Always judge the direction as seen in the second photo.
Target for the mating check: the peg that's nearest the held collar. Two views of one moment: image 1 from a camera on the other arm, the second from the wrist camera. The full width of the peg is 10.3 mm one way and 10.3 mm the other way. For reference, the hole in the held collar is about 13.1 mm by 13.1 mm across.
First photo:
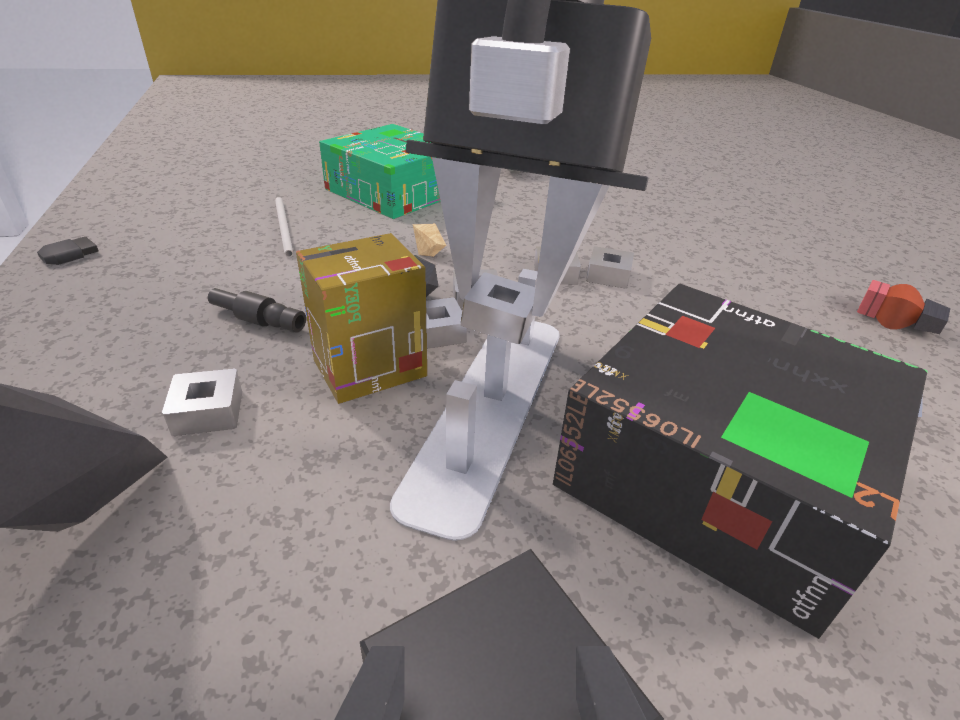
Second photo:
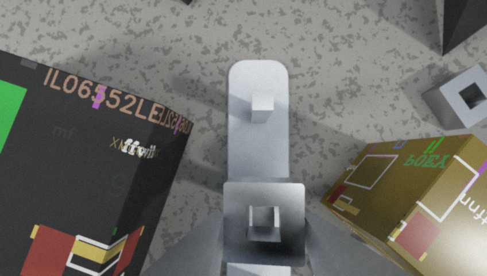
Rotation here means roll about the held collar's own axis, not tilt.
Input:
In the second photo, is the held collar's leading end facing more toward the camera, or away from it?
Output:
Away
